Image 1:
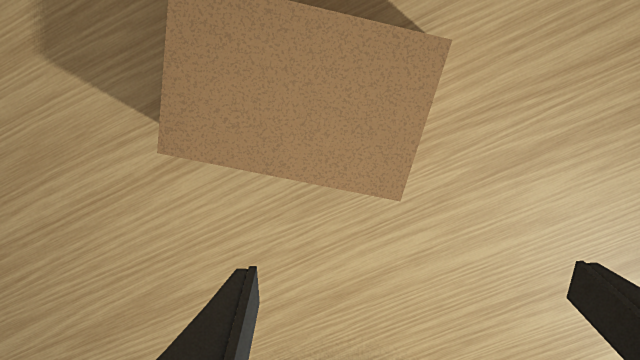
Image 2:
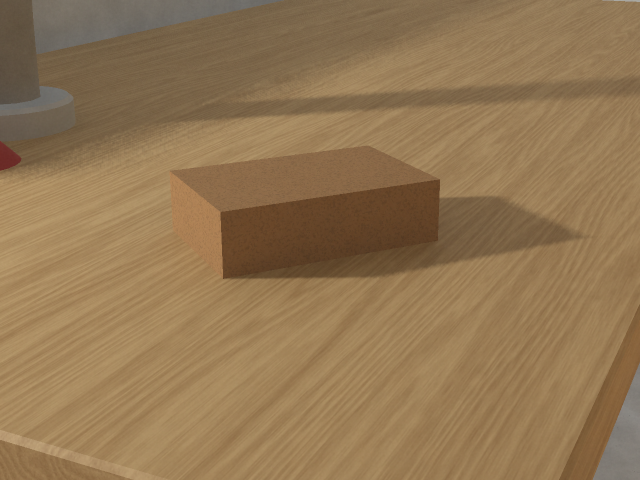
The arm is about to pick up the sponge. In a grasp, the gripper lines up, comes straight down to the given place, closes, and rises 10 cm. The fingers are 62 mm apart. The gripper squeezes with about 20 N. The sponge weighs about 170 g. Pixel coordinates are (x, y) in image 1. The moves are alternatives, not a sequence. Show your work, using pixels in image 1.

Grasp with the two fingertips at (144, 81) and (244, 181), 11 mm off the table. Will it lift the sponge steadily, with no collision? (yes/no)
Way in: clear.
The fingers overlap it by 18 mm from their tips.
They meet a corner or a slope.
That's too steep for friction to hold.
Answer: no

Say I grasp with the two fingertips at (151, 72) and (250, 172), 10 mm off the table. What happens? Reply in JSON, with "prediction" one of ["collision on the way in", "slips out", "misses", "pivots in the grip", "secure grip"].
Way in: clear.
The fingers overlap it by 20 mm from their tips.
They meet a corner or a slope.
That's too steep for friction to hold.
Answer: {"prediction": "slips out"}
